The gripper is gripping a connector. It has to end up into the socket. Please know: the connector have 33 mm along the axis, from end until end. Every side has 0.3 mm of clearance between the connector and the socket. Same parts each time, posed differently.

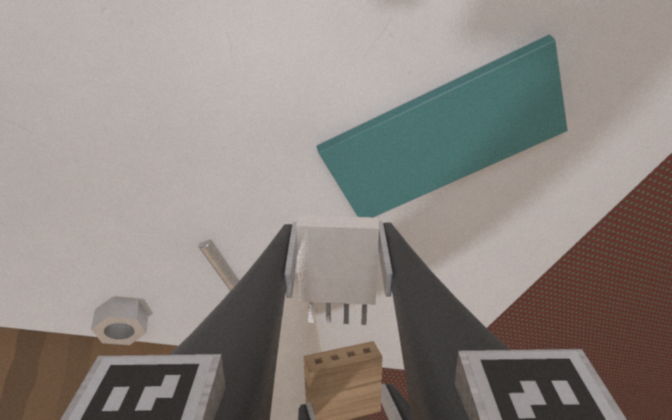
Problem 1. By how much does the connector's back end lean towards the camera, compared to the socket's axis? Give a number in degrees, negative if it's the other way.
0

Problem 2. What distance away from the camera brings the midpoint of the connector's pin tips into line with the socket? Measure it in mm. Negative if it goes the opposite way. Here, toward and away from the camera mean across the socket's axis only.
+0.9

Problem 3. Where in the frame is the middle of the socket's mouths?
(342, 355)

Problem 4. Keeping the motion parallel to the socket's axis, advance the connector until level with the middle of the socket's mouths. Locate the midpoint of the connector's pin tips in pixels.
(337, 357)

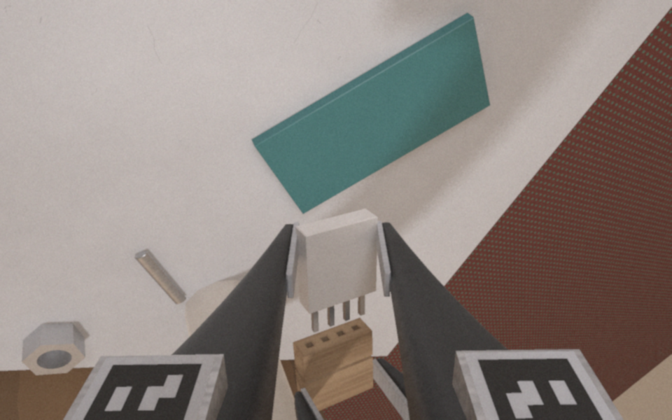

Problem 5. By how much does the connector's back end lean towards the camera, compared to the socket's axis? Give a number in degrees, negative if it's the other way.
0

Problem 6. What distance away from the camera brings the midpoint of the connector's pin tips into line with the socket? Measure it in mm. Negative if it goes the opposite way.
+0.7

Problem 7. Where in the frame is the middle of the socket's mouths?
(332, 335)

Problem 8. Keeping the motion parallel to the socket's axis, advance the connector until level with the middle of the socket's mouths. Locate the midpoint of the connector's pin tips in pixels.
(339, 336)

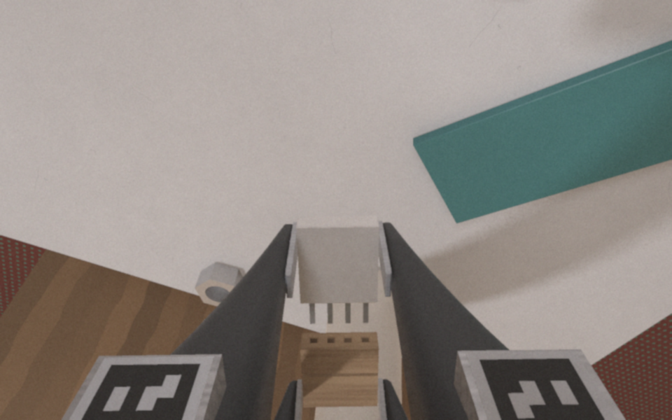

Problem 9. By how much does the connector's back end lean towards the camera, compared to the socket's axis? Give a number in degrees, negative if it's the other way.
0

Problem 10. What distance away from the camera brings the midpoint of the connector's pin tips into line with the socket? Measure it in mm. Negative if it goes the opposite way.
0.0

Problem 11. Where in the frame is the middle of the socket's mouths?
(339, 339)

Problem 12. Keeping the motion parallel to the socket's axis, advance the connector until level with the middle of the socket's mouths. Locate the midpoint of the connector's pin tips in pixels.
(339, 339)

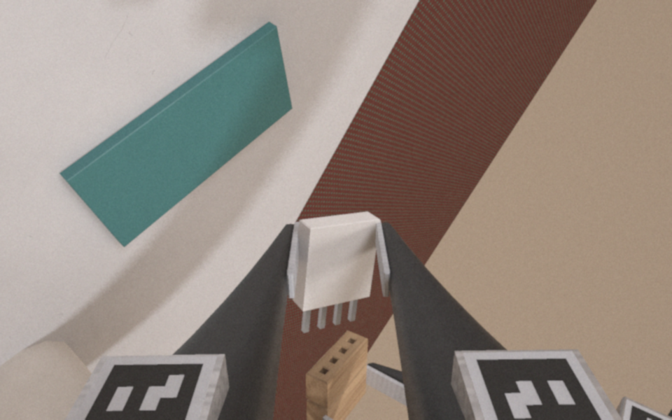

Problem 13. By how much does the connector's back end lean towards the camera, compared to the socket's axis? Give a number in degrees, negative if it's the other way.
-6

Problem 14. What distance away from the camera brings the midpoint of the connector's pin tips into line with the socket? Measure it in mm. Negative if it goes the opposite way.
+0.5

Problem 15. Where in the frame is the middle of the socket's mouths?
(338, 354)

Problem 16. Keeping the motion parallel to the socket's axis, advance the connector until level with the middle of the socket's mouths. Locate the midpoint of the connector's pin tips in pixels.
(328, 355)

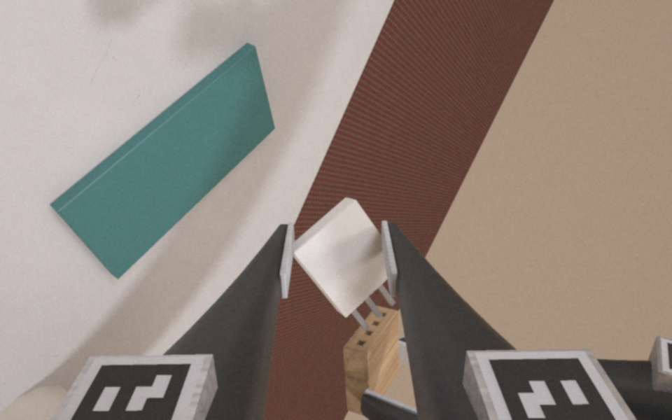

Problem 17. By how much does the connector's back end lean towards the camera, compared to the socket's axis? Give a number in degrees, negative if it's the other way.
+3

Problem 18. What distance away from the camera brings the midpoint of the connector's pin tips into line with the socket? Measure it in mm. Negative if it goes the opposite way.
+1.6

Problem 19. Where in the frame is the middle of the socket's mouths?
(371, 327)

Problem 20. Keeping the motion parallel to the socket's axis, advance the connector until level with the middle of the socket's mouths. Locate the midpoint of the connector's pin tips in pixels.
(386, 330)
